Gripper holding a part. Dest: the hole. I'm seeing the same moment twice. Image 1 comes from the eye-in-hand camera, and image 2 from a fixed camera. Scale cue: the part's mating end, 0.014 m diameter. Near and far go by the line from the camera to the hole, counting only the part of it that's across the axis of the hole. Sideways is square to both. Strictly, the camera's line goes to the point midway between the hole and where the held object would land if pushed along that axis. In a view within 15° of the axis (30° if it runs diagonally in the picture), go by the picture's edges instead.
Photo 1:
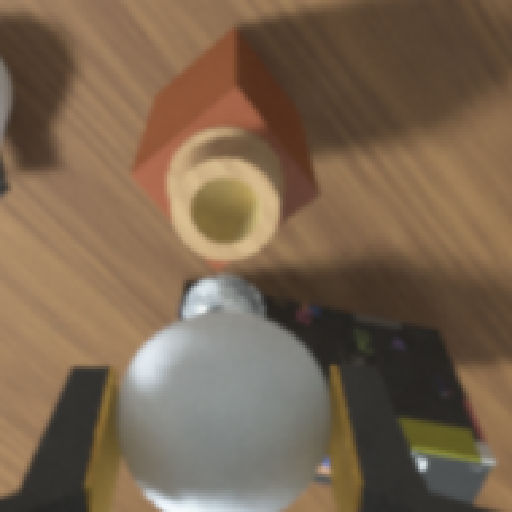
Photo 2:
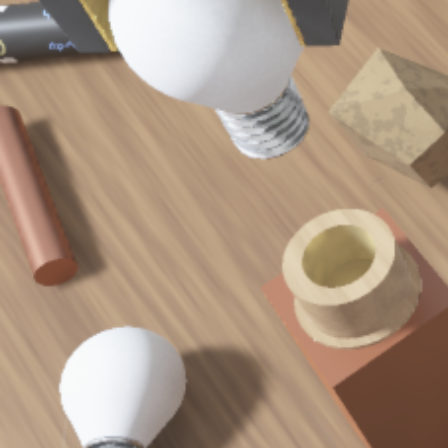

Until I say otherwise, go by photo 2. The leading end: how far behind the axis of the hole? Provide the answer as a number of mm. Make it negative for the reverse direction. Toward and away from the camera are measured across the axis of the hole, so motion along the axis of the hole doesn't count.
0.0
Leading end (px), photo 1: (223, 309)
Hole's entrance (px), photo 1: (225, 211)
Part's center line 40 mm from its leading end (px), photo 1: (224, 457)
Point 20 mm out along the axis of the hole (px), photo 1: (224, 249)
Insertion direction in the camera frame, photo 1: [0.00, -0.57, 0.82]
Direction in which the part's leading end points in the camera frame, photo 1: [-0.01, -0.57, 0.82]
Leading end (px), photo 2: (272, 129)
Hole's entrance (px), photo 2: (339, 255)
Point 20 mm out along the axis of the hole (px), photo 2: (311, 203)
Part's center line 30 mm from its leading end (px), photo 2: (215, 18)
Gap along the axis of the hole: 44.4 mm
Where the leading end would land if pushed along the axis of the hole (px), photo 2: (339, 255)
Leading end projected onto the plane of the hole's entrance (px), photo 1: (225, 211)
